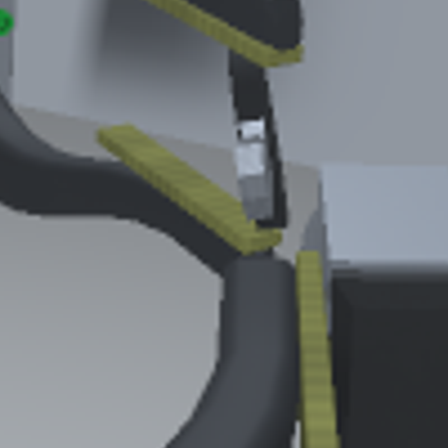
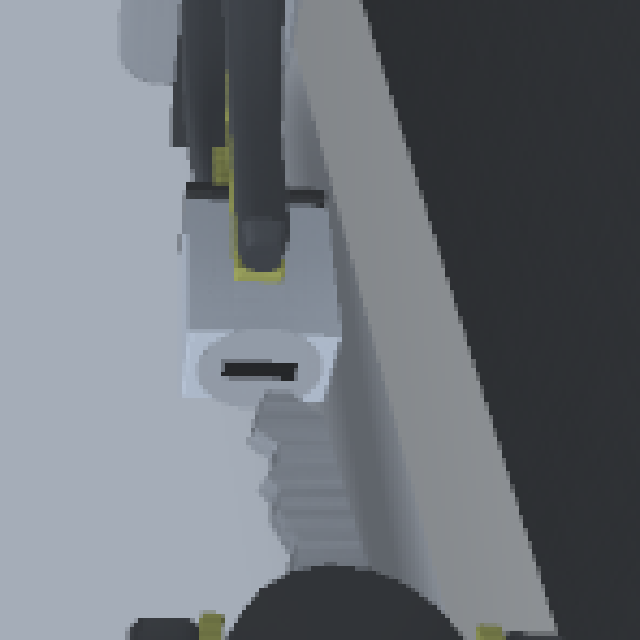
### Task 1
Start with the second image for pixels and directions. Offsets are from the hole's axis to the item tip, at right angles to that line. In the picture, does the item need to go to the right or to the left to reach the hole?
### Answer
It needs to go to the left.

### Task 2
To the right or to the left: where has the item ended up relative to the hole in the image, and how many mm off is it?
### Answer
To the right, 1.2 mm

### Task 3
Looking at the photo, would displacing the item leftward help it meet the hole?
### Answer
Yes

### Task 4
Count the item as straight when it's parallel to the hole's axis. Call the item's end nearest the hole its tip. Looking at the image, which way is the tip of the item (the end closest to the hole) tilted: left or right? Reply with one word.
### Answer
left

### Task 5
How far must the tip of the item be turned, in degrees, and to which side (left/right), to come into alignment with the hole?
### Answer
9 degrees, right

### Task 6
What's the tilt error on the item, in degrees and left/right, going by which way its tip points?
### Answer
9° left

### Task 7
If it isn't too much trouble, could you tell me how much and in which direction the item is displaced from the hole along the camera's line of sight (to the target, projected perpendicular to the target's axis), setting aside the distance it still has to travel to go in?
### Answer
11.6 mm toward the camera

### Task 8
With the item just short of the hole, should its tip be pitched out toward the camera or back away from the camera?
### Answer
Back away from the camera

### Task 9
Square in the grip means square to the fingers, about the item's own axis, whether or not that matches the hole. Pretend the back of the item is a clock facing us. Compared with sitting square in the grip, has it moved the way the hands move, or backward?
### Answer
It has moved the way the hands move, 16°.

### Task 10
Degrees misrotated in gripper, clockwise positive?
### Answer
+16°

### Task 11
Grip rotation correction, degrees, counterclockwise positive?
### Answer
+16°

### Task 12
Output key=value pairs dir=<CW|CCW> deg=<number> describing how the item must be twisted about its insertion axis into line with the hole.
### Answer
dir=CCW deg=11

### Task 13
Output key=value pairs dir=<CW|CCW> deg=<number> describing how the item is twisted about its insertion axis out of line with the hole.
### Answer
dir=CW deg=11

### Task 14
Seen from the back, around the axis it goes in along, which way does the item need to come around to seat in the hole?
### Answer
Counterclockwise
